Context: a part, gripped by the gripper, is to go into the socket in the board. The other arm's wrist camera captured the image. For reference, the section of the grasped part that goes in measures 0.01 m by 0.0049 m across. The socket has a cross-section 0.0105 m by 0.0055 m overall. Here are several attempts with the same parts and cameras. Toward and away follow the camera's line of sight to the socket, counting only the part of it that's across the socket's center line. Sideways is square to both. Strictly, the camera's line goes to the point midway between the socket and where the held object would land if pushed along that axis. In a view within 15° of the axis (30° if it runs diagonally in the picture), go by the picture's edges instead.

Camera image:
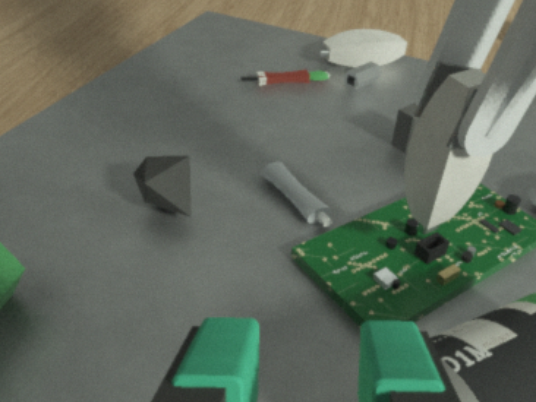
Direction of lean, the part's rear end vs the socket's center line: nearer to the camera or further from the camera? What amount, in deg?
Nearer, 2°
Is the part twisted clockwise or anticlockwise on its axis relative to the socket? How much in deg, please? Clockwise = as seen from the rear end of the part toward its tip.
Clockwise, 3°
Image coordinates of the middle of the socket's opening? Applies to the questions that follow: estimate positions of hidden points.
(433, 242)

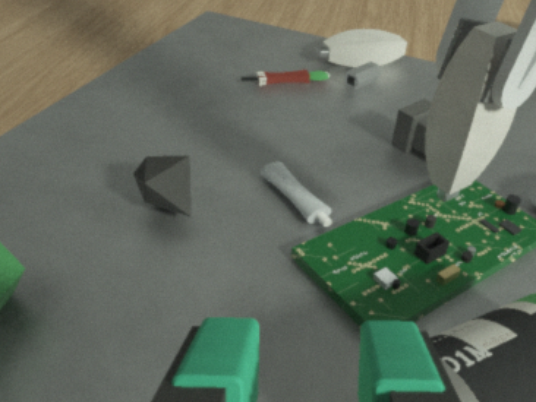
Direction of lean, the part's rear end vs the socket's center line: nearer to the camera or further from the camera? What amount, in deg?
0°
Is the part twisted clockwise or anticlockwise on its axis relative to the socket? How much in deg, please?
0°
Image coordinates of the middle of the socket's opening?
(433, 242)

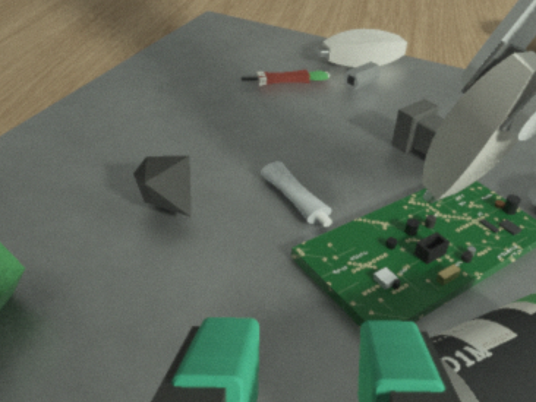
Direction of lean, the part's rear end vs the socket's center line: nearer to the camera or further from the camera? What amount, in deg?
Nearer, 3°
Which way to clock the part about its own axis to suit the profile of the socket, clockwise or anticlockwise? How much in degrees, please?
0°
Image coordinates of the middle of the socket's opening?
(433, 242)

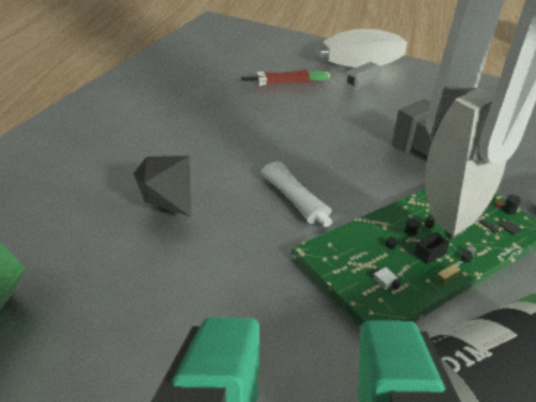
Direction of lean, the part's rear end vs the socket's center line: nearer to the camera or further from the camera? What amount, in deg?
Nearer, 7°
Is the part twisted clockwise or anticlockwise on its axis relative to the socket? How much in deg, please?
0°
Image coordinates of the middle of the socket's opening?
(433, 242)

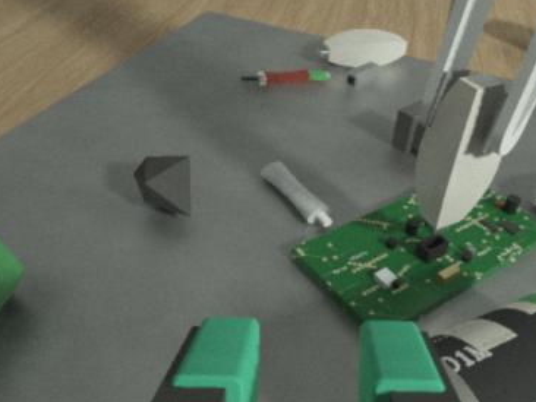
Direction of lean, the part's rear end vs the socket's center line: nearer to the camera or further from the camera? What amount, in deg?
0°
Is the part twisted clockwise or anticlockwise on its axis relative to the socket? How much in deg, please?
Clockwise, 7°
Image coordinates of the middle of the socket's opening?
(433, 242)

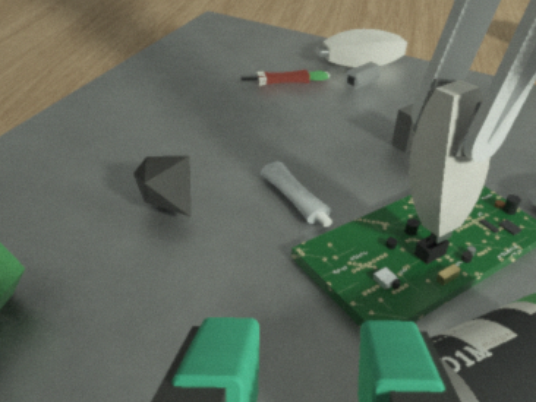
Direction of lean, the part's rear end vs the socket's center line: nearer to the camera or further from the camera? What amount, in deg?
Further, 1°
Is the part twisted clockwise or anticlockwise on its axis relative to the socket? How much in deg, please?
Clockwise, 3°
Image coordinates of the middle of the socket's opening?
(433, 242)

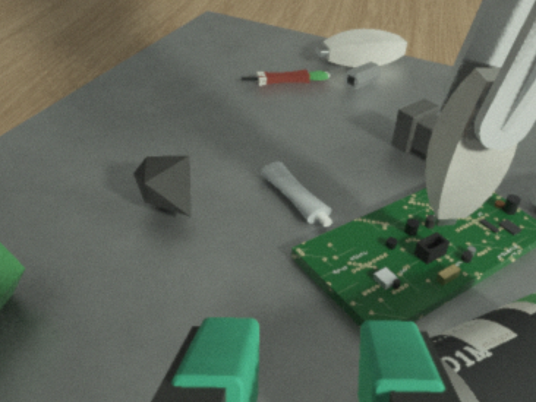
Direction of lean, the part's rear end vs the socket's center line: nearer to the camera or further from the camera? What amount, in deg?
Nearer, 1°
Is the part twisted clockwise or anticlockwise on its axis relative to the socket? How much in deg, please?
Clockwise, 24°
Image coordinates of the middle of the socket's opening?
(433, 242)

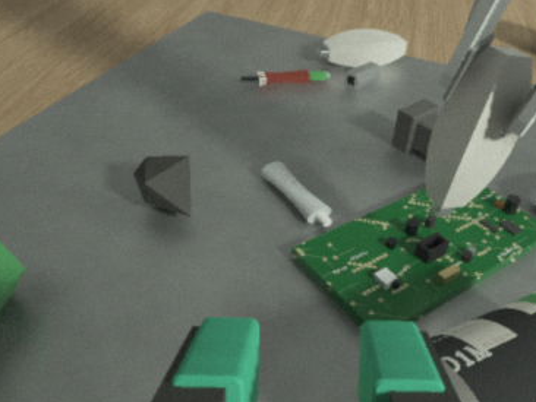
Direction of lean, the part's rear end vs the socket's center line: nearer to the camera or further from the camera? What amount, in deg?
Further, 10°
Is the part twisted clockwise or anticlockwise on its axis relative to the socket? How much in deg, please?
Clockwise, 9°
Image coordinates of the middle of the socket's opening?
(433, 242)
